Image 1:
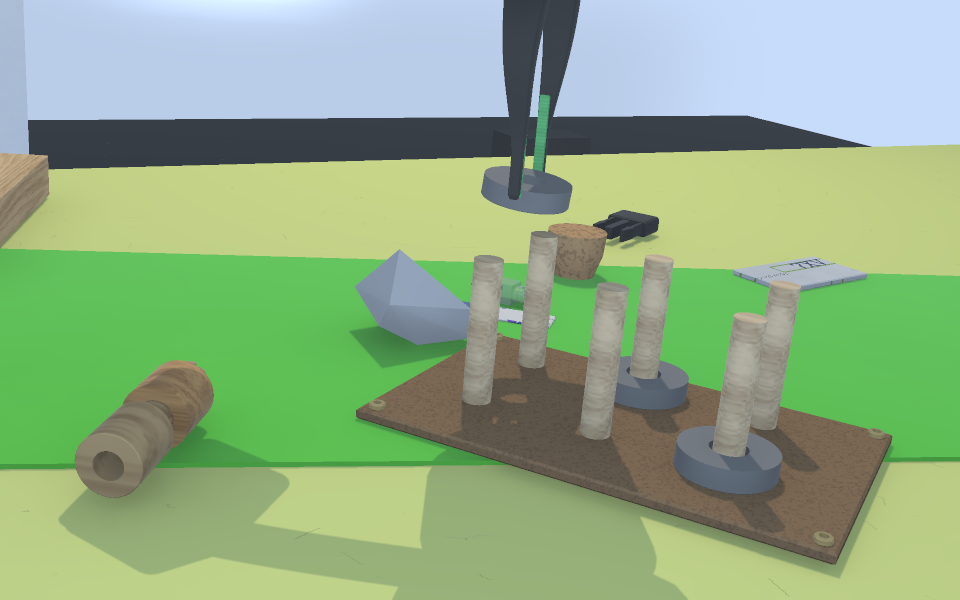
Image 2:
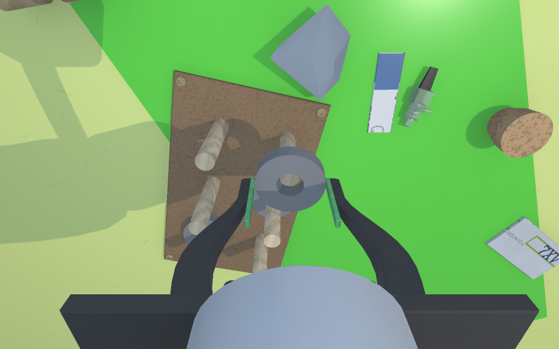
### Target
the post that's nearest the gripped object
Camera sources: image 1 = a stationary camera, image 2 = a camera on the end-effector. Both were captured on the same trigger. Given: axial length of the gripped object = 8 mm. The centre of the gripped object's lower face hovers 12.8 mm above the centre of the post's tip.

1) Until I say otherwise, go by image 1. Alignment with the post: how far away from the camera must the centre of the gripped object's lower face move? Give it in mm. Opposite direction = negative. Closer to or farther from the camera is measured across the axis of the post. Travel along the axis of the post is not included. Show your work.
Image 1: leading end at (524, 199), post at (544, 234)
Image 2: leading end at (290, 175), post at (289, 178)
Let g be the gap along the axis, d the offset away from image 1's camera, and s the offset to the right in image 1
s ≈ -9.2 mm
In image 1 it looks 12.8 mm out along the axis: 0.97 g + 0.25 d = 12.8
In image 2 it looks 0.5 mm across the axis (right is positive): 0.99 d + 0.13 s = 0.5
Solving: g = 12.8 mm, d = 1.7 mm
Answer: -1.7
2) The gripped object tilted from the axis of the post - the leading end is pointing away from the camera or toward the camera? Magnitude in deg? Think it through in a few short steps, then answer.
Leading end at (524, 199)
10 mm back along its center line: (529, 175)
If it were straight, that would be at (527, 175)
The difference has a component of 0.3 px toward the camera
At about 0.5 px/mm, that's 0.3 / 0.5 = 0.6 mm
Its rear end leans asin(0.6 / 10) = 3° that way, so its leading end points away from the camera
Answer: away, 3°
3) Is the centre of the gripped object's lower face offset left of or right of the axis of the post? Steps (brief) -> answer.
Leading end at (524, 199), post at (544, 234)
Gap along the axis ≈ 12.8 mm
Pushed straight on, it lands at (521, 231)
Its miss has a component of 23.1 px left
Scale that way ≈ 2.51 px/mm
Offset = 23.1 / 2.51 = 9.2 mm
Answer: left
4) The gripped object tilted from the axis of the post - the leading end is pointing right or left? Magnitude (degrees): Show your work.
Leading end at (524, 199)
10 mm back along its center line: (529, 175)
If it were straight, that would be at (527, 175)
The difference has a component of 2.3 px right
At about 2.54 px/mm, that's 2.3 / 2.54 = 0.9 mm
Its rear end leans asin(0.9 / 10) = 5° that way, so its leading end points left
Answer: left, 5°
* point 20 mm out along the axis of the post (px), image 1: (549, 185)
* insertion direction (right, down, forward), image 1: [-0.08, 0.95, 0.31]
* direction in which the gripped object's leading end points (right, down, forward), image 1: [-0.17, 0.92, 0.36]
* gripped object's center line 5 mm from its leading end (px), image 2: (290, 181)
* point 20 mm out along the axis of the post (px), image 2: (290, 198)
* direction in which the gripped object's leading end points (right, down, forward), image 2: [0.04, -0.58, 0.81]
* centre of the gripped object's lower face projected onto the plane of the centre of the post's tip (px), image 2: (289, 163)
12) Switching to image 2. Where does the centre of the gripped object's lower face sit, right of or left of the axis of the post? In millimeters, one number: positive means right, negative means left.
0.5
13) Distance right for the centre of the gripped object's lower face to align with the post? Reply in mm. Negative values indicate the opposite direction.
-0.5
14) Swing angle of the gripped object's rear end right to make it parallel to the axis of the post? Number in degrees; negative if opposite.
2
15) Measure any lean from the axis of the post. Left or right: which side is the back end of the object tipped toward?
Left
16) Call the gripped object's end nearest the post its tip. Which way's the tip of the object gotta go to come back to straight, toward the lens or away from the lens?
Away
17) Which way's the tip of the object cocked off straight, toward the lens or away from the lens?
Toward
